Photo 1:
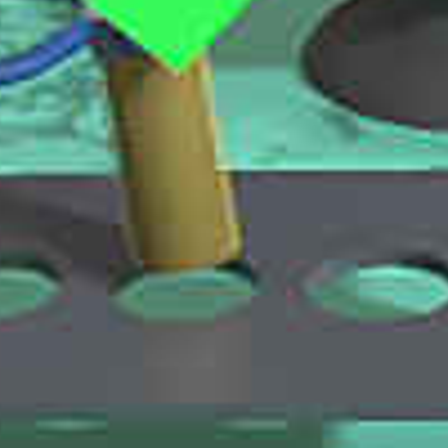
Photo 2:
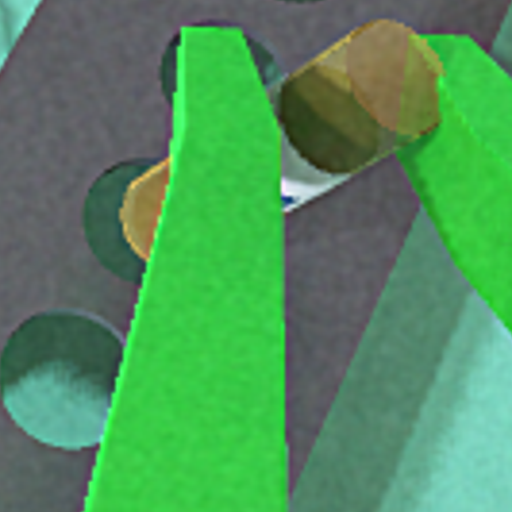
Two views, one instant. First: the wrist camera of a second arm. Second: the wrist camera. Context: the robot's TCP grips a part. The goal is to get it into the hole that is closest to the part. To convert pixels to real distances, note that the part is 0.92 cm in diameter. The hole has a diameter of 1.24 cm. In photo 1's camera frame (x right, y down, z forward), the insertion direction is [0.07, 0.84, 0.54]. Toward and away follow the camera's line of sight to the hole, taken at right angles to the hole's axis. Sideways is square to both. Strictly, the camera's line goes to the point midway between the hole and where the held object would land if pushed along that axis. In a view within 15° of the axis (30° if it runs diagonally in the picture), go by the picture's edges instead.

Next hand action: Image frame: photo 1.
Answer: Swing the part's upper end 6° right and 18° towards the camera, pivoting on its tip. Then push it straight in.
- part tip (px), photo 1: [186, 262]
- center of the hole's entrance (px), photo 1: [183, 284]
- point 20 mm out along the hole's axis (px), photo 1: [165, 58]
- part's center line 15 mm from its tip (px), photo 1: [154, 82]
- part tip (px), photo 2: [162, 223]
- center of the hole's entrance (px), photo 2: [150, 221]
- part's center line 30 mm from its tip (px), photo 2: [355, 103]
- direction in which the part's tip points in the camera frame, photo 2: [-0.40, 0.39, 0.83]
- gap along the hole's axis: 1.5 mm
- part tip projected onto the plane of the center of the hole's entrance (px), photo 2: [159, 228]
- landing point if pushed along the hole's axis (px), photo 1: [187, 278]
